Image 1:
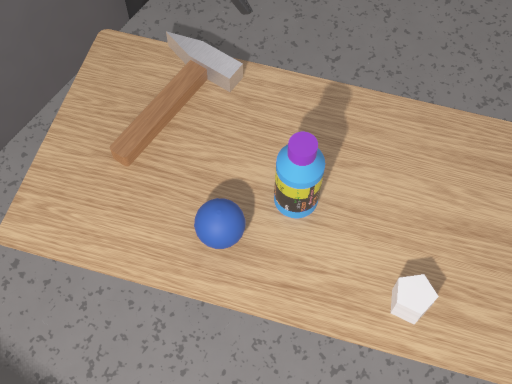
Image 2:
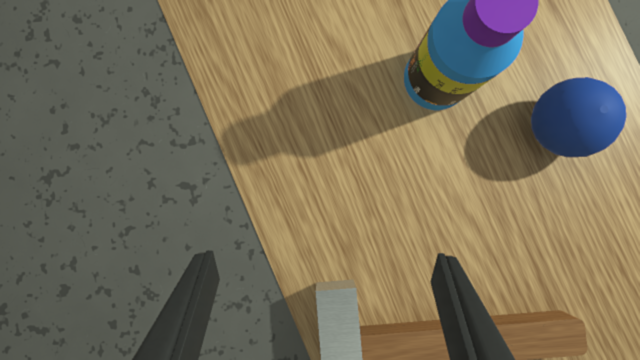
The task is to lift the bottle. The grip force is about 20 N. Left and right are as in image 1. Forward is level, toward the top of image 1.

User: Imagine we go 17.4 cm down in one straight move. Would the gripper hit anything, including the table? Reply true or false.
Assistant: true
